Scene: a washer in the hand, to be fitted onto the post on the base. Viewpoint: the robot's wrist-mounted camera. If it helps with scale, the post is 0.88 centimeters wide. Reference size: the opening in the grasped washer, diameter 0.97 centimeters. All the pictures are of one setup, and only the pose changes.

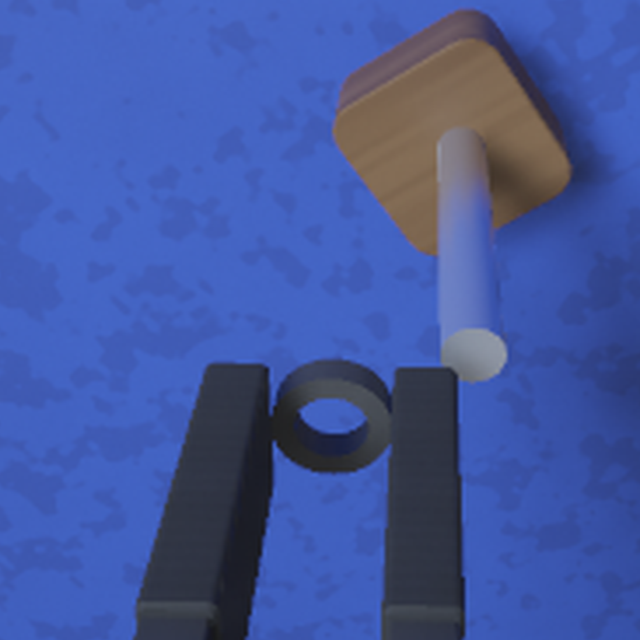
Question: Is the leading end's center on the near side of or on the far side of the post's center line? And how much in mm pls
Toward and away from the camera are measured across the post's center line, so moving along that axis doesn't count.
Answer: 8.0 mm to the far side

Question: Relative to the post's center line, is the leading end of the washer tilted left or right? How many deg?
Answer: 0°

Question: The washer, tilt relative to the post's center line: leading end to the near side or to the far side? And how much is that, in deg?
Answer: 0°

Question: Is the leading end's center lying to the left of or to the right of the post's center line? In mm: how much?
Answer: 18.3 mm left

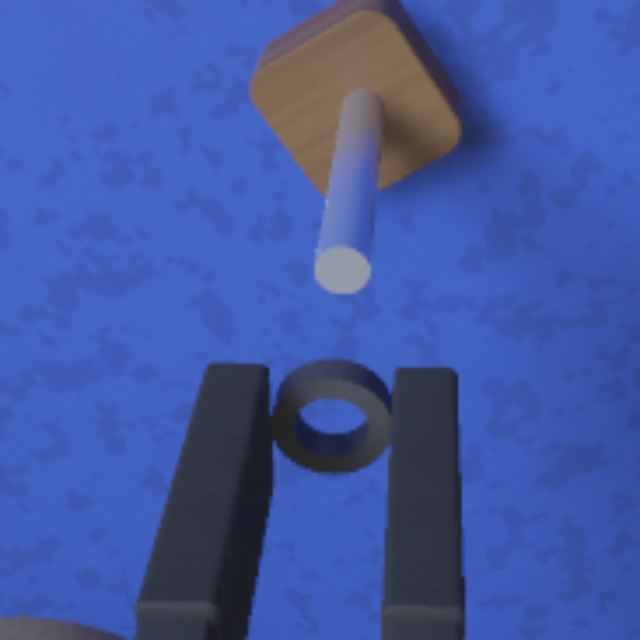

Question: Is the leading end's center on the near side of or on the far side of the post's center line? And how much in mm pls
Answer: 2.7 mm to the far side

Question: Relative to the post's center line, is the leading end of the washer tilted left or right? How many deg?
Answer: 0°

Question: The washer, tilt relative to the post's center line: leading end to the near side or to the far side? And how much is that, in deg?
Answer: 0°

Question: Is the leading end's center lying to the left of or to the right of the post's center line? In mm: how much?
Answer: 1.3 mm right

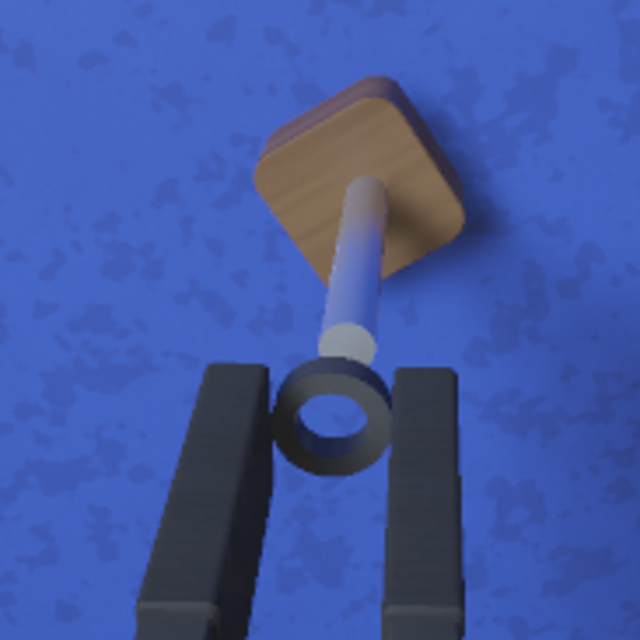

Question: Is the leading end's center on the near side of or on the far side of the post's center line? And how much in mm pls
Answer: 3.8 mm to the near side

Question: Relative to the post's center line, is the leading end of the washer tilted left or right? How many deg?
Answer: 0°

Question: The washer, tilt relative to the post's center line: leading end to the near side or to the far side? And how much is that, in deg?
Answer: 0°

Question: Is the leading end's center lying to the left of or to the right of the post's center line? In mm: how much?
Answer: 0.7 mm left

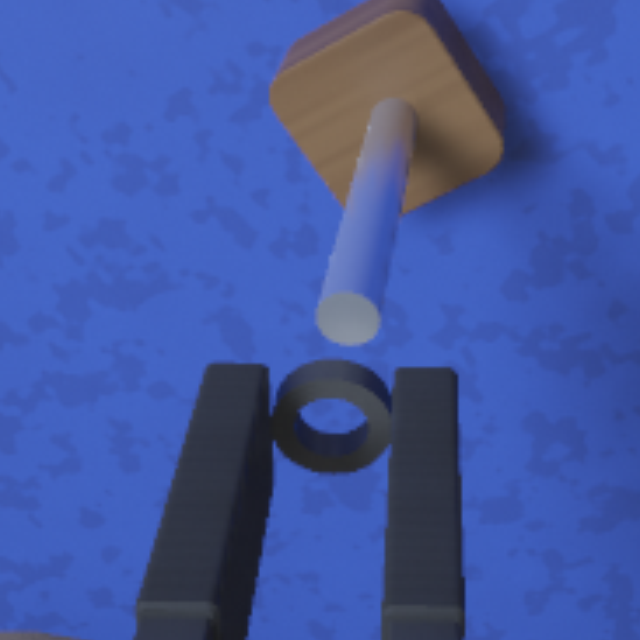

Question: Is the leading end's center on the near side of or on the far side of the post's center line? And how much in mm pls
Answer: 9.8 mm to the far side

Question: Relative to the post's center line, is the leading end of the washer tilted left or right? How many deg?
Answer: 4° left

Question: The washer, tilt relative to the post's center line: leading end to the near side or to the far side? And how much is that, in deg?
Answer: 2° to the far side

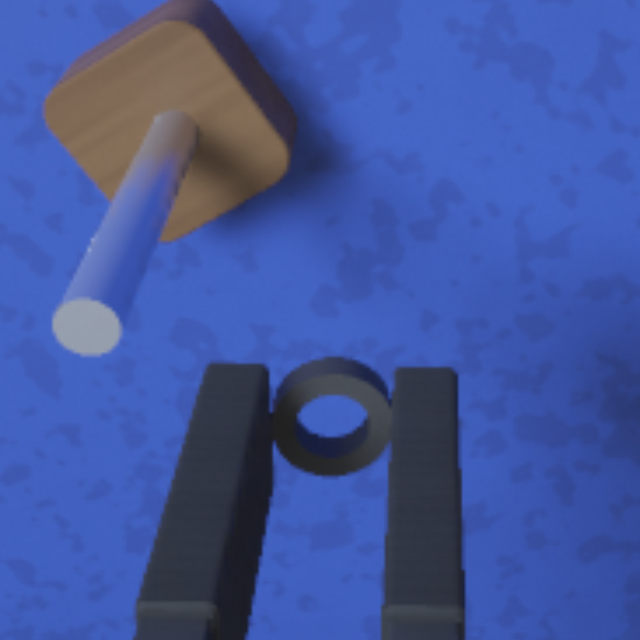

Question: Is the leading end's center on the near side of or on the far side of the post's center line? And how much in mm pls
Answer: 2.4 mm to the far side

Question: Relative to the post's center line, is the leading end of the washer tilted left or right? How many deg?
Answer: 3° left

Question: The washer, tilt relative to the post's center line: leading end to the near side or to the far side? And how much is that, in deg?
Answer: 5° to the far side

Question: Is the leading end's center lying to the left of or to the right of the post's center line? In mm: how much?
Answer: 33.8 mm right

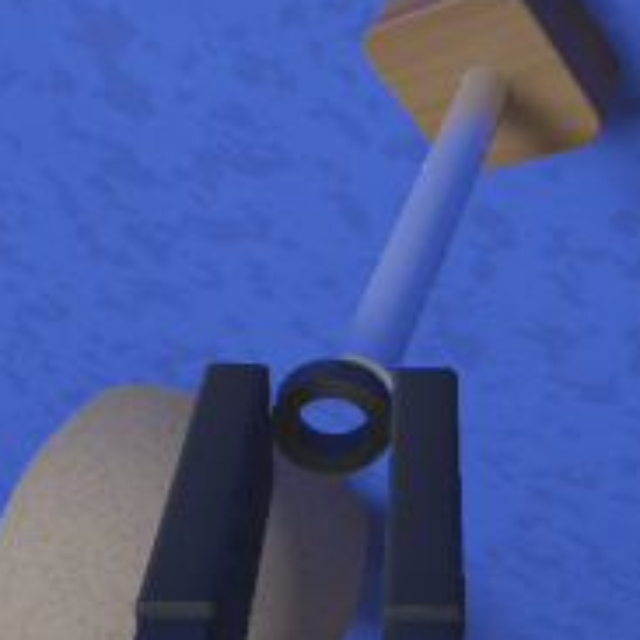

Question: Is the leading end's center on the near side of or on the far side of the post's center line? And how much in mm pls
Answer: 0.1 mm to the near side

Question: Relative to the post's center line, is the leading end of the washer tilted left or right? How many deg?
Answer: 11° left

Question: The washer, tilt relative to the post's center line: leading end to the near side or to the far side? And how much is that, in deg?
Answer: 24° to the far side

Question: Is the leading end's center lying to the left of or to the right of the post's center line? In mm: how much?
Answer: 1.9 mm left

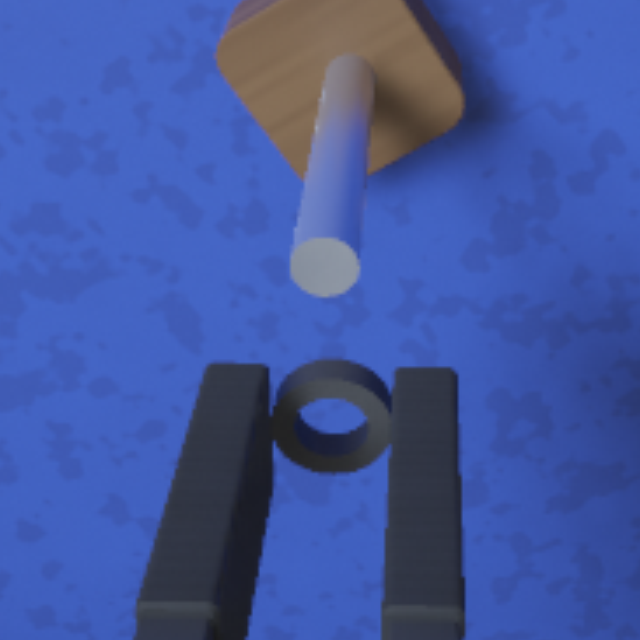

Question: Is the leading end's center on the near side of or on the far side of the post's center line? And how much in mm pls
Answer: 21.5 mm to the far side

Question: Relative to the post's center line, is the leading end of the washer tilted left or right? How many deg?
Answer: 1° right

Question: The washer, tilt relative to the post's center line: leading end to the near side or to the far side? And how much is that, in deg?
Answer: 0°

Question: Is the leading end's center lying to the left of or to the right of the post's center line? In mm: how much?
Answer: 3.3 mm right

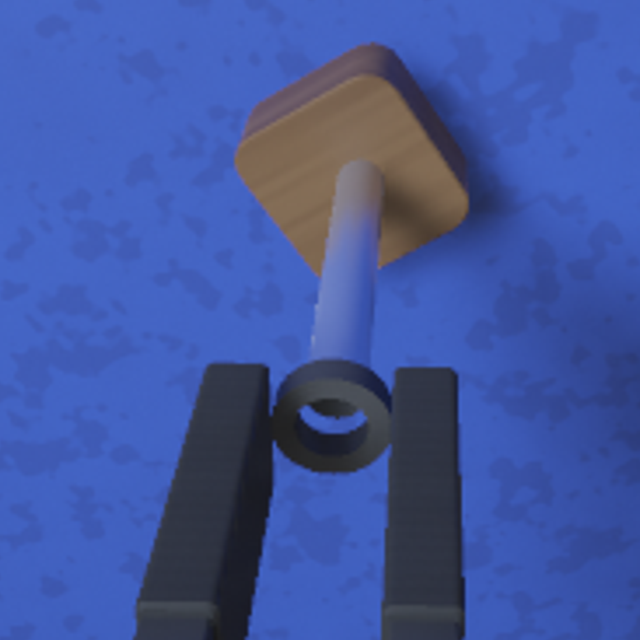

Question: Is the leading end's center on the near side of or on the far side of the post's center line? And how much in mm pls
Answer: 0.0 mm

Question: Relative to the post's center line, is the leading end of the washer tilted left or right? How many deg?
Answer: 0°

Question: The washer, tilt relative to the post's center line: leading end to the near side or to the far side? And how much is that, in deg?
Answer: 0°

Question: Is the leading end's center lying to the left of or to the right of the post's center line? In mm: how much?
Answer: 0.0 mm
